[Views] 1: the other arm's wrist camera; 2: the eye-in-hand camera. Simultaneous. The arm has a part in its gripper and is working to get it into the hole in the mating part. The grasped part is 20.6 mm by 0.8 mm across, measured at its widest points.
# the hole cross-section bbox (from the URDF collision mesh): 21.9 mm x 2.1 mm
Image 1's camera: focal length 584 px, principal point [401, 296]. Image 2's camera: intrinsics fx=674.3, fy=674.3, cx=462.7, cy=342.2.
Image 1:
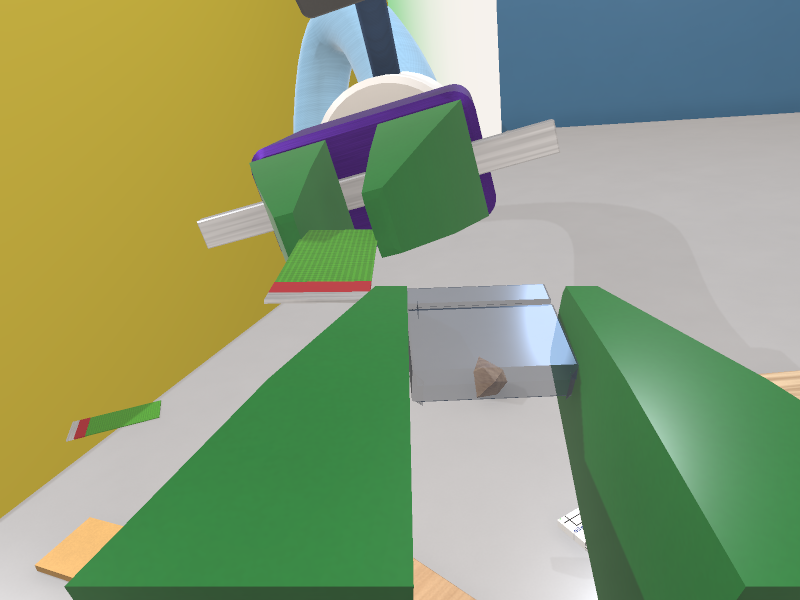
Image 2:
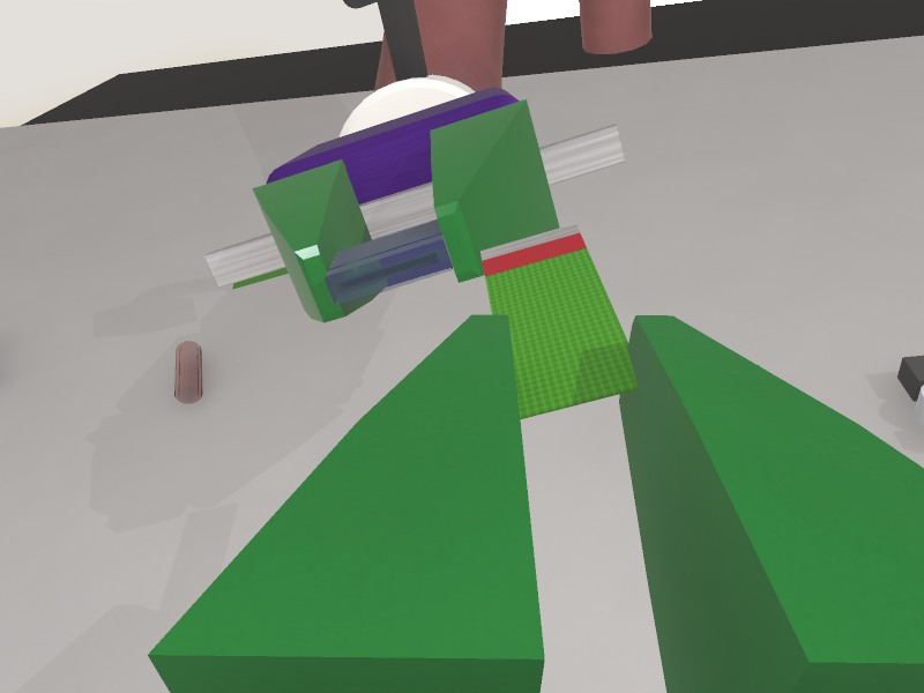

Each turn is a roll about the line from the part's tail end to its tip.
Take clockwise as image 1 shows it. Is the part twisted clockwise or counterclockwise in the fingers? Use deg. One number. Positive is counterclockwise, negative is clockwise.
-16
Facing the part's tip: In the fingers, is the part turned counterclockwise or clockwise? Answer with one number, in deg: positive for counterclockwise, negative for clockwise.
-16
